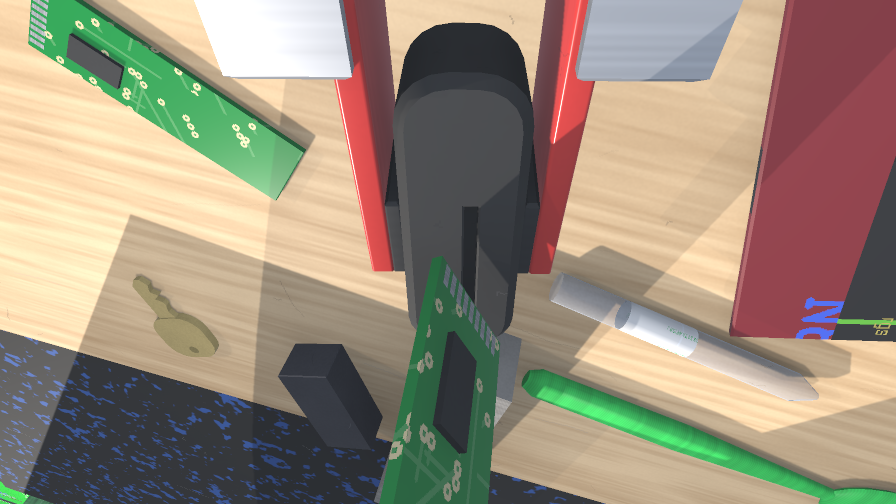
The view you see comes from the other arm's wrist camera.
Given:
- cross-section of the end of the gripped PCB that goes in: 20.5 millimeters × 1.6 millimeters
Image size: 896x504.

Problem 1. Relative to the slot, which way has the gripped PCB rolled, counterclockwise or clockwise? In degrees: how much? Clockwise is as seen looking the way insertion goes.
26° counterclockwise
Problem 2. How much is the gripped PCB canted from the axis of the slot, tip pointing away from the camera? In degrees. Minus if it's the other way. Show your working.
Tip at (468, 302)
20 mm back along its center line: (451, 426)
If it were straight, that would be at (468, 426)
The difference has a component of 1.1 px farther from the camera
At about 4.21 px/mm, that's 1.1 / 4.21 = 0.3 mm
Its back end leans asin(0.3 / 20) = 1° that way, so its tip points closer to the camera
Answer: -1
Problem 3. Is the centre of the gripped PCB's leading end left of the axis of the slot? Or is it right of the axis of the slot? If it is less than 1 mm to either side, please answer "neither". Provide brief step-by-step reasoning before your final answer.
Tip at (468, 302), slot at (469, 264)
Gap along the axis ≈ 2.6 mm
Pushed straight in, it lands at (468, 290)
Its miss has a component of 1.1 px left
Scale that way ≈ 6.74 px/mm
Offset = 1.1 / 6.74 = 0.2 mm
Answer: neither
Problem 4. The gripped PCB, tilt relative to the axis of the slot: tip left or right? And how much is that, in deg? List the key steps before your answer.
Tip at (468, 302)
20 mm back along its center line: (451, 426)
If it were straight, that would be at (468, 426)
The difference has a component of 16.9 px left
At about 8.18 px/mm, that's 16.9 / 8.18 = 2.1 mm
Its back end leans asin(2.1 / 20) = 6° that way, so its tip points right
Answer: 6° right
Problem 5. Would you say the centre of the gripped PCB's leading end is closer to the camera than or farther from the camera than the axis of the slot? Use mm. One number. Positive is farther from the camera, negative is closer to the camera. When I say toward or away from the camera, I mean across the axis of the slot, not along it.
5.5
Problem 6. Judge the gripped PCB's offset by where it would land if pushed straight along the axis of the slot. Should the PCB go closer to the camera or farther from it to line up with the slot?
Closer
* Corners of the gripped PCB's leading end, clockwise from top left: (432, 257), (442, 254), (500, 342), (491, 344)
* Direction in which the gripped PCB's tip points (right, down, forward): [0.13, -0.69, 0.71]
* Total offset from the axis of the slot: 5.5 mm
